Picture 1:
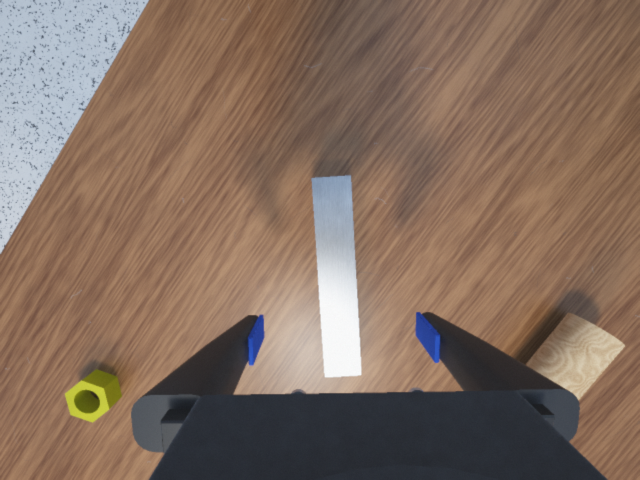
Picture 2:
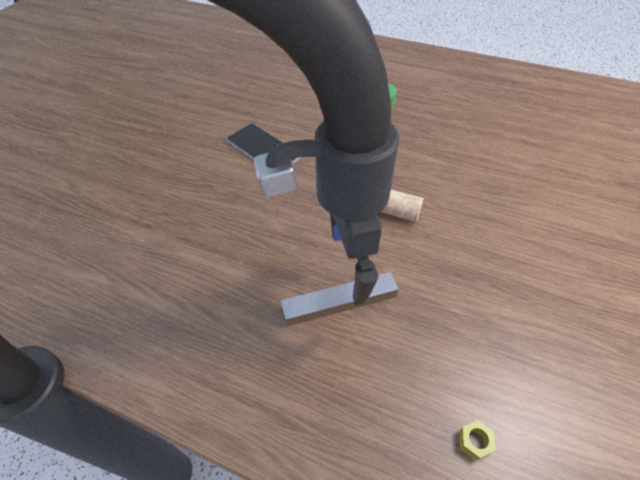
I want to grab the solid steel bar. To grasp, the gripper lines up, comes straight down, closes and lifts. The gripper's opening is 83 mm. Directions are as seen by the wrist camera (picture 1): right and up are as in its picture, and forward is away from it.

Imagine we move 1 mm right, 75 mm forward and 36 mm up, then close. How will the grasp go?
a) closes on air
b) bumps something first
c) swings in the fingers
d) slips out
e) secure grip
e

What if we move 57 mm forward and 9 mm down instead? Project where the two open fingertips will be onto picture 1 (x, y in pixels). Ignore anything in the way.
(278, 316) and (391, 314)

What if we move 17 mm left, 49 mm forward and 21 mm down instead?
(252, 336) and (370, 335)

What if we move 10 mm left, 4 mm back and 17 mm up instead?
(244, 295) and (399, 293)

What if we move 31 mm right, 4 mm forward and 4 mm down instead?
(320, 331) and (468, 329)

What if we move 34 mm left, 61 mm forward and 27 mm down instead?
(232, 340) and (344, 338)

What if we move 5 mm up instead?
(264, 316) and (415, 314)

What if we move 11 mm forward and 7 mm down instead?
(267, 333) and (409, 331)

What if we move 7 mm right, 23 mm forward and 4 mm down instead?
(281, 321) and (414, 319)
